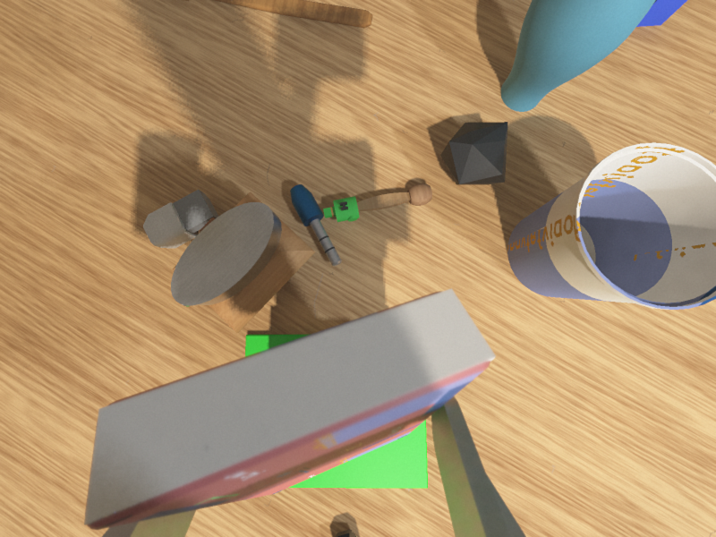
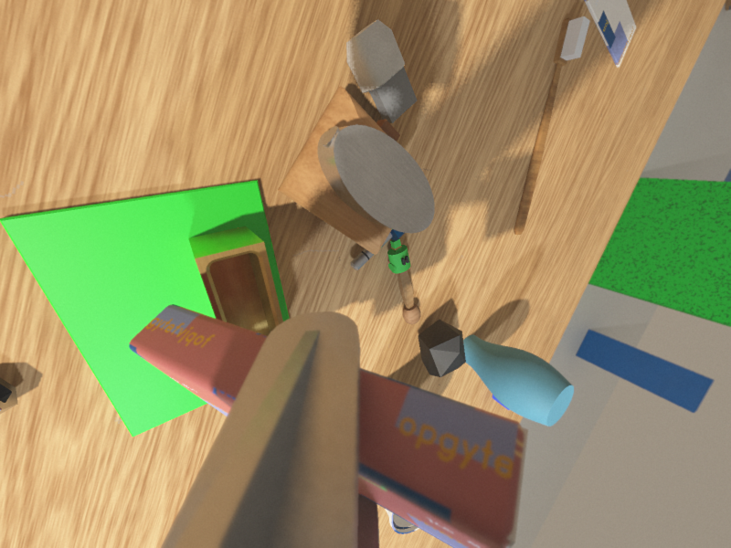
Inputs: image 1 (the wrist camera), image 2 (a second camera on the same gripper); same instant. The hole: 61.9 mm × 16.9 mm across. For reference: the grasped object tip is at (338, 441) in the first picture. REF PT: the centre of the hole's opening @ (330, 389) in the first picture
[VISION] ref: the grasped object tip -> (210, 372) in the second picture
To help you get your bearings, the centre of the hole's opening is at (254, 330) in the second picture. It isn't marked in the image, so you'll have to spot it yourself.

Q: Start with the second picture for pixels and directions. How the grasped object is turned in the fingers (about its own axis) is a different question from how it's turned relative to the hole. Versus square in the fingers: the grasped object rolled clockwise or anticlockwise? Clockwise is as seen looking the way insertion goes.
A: anticlockwise
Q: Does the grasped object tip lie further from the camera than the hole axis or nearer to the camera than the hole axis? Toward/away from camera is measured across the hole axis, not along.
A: further
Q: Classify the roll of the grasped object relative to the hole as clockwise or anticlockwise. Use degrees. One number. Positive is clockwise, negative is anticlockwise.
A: -20
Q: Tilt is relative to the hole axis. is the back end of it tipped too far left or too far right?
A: right
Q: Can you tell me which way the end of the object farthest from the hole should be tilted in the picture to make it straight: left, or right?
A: Left
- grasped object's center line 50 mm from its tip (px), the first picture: (328, 424)
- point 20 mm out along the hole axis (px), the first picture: (325, 403)
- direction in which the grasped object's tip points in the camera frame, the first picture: [0.00, 0.58, 0.81]
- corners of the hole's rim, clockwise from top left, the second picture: (207, 264), (257, 251), (290, 379), (252, 397)
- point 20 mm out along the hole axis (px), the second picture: (268, 356)
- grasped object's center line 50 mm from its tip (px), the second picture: (326, 428)
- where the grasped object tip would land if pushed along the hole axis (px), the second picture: (207, 358)
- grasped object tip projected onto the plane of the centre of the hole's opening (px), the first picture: (339, 432)
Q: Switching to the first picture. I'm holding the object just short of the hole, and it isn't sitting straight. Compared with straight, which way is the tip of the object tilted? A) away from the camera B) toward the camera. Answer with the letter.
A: A
